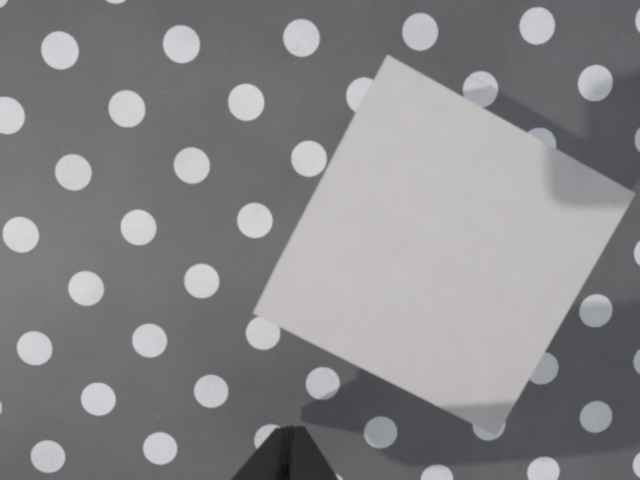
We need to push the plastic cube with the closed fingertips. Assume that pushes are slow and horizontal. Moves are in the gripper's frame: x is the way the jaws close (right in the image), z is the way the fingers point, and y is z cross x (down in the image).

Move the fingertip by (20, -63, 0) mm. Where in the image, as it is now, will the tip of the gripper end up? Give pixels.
(340, 242)

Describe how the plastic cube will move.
It slides, and turns clockwise by about 20° (seen from above).
